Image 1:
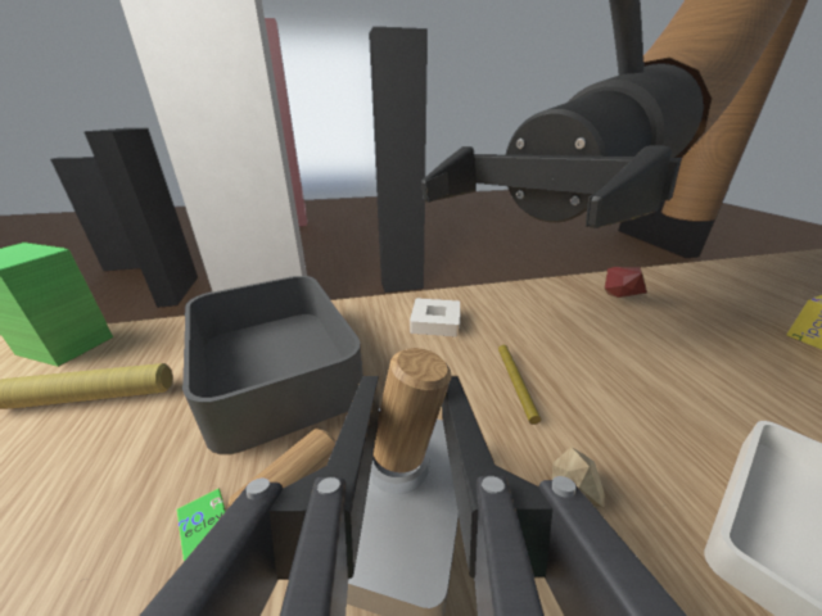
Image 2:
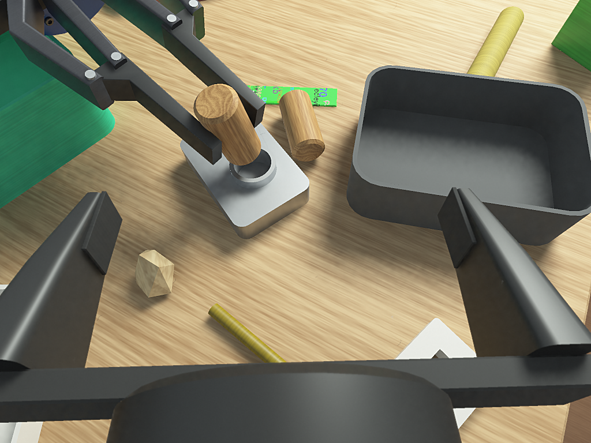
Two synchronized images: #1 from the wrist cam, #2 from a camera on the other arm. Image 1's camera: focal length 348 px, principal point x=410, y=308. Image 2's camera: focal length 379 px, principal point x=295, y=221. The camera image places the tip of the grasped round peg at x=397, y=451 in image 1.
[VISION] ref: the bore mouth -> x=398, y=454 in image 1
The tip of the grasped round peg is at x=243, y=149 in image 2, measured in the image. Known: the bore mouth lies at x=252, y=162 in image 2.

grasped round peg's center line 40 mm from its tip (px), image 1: x=418, y=378
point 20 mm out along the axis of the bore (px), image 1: x=396, y=421
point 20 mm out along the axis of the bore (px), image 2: x=247, y=141
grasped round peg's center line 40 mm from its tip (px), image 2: x=219, y=109
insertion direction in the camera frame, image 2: [0.03, 0.45, 0.89]
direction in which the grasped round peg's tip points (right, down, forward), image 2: [0.16, 0.30, 0.94]
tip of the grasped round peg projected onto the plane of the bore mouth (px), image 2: x=245, y=158
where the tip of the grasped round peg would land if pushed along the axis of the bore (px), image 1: x=398, y=464
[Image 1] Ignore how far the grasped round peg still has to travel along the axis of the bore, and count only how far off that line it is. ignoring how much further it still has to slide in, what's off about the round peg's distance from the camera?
it's too close
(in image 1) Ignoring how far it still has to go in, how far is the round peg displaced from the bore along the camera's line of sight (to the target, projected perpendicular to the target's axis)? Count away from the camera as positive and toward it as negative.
-5.3 mm
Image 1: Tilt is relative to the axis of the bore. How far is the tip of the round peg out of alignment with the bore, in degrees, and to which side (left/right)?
12 degrees, left
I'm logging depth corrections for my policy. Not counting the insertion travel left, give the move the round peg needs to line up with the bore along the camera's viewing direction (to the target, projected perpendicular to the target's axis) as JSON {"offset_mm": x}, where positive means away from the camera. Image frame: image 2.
{"offset_mm": -4.1}
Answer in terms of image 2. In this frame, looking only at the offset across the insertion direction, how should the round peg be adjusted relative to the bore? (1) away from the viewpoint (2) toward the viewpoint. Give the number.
2
